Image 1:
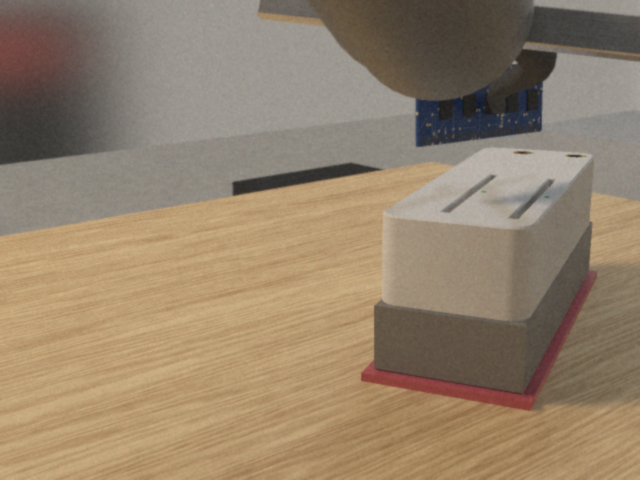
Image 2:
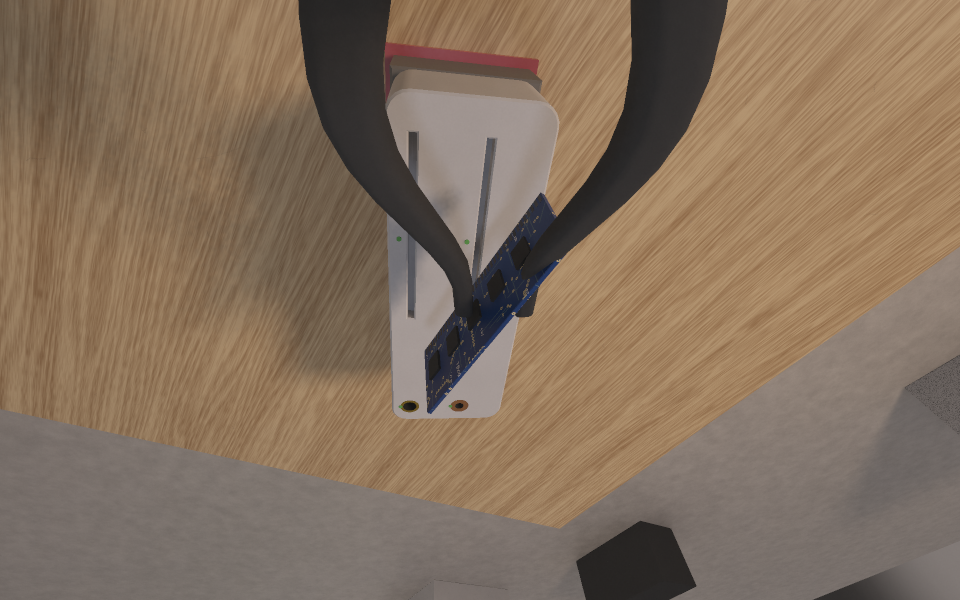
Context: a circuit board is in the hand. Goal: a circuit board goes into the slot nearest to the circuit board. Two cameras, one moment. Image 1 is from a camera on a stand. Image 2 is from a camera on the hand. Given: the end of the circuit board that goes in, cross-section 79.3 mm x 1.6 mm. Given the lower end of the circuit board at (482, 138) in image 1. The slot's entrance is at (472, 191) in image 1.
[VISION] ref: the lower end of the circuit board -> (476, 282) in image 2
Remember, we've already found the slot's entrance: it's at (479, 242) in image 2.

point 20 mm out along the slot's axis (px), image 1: (473, 144)
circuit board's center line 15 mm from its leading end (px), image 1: (483, 102)
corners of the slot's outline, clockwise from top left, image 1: (441, 211), (491, 173), (497, 174), (448, 212)
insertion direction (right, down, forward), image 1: [0.01, 0.96, 0.27]
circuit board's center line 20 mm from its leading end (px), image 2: (484, 319)
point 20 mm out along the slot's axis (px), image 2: (484, 269)
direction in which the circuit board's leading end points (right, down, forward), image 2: [-0.13, -0.64, 0.75]
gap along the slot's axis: 21.9 mm
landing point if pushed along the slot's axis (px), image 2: (471, 251)
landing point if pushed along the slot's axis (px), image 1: (480, 189)
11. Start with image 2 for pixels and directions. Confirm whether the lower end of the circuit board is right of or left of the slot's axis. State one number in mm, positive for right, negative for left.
-3.6
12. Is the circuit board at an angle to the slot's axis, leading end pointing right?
no
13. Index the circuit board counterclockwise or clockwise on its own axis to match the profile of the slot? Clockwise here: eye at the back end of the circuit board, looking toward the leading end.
counterclockwise
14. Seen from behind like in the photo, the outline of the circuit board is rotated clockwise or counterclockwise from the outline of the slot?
clockwise
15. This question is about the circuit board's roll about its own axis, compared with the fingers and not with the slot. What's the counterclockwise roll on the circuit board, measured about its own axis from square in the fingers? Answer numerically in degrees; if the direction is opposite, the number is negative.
-32.2
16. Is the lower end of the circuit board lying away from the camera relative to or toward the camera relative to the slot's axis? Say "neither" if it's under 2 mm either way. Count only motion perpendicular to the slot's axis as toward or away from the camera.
away
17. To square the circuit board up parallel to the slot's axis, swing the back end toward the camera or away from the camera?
toward
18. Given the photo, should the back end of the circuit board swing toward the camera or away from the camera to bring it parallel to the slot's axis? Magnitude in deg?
3.2° toward
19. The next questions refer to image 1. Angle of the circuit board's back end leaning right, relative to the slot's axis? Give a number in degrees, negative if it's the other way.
-1.5
